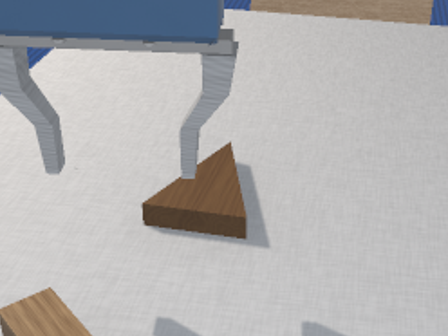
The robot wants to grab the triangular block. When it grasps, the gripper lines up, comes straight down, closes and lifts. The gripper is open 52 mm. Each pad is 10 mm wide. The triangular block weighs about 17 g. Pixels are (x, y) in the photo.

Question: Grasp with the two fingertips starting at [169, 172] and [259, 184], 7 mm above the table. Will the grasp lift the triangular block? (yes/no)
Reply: yes
